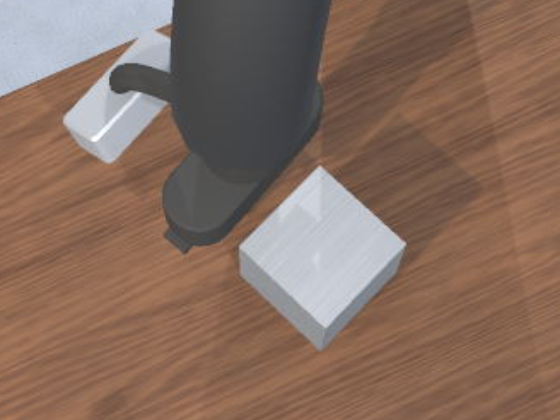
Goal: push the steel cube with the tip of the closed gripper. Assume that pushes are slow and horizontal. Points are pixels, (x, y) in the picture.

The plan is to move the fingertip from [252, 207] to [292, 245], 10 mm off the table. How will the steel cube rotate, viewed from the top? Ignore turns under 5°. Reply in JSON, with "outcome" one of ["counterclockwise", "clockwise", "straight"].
{"outcome": "straight"}
